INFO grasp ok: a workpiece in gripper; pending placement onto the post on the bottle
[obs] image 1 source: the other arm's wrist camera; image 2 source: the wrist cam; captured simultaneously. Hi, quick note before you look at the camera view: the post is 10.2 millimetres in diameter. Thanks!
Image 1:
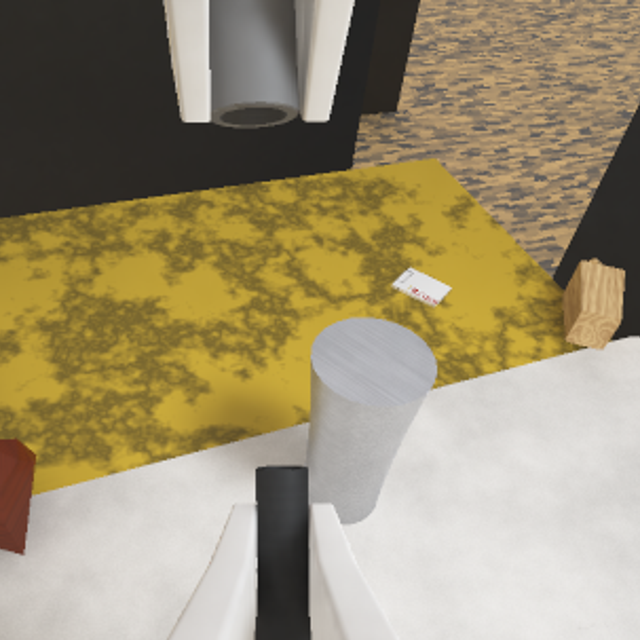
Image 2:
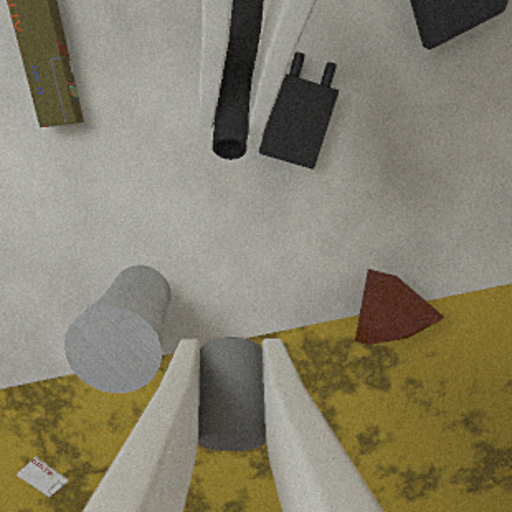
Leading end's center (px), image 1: [253, 116]
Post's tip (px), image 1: [281, 467]
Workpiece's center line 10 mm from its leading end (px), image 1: [249, 50]
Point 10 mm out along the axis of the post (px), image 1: [281, 415]
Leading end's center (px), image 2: [231, 351]
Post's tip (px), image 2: [229, 149]
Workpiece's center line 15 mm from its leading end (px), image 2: [231, 406]
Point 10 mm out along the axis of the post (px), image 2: [227, 178]
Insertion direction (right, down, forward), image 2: [0.06, -0.96, 0.29]
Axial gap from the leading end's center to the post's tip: 62.0 mm
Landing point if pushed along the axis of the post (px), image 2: [244, 147]
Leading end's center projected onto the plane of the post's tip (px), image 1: [260, 468]
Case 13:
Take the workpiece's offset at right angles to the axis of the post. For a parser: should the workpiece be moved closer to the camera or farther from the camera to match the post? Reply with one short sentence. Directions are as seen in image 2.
It should be moved farther from the camera.
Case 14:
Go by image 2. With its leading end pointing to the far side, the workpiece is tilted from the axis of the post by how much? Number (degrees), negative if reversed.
10.1
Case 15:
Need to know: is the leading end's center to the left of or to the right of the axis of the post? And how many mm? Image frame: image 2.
4.4 mm right
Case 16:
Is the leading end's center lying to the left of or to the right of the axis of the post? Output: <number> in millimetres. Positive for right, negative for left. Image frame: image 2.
4.4
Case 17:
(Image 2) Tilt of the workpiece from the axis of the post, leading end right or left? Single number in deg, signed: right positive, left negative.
-3.6
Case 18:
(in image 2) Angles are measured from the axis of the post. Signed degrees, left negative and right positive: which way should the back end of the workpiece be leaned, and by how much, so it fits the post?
-3.6°
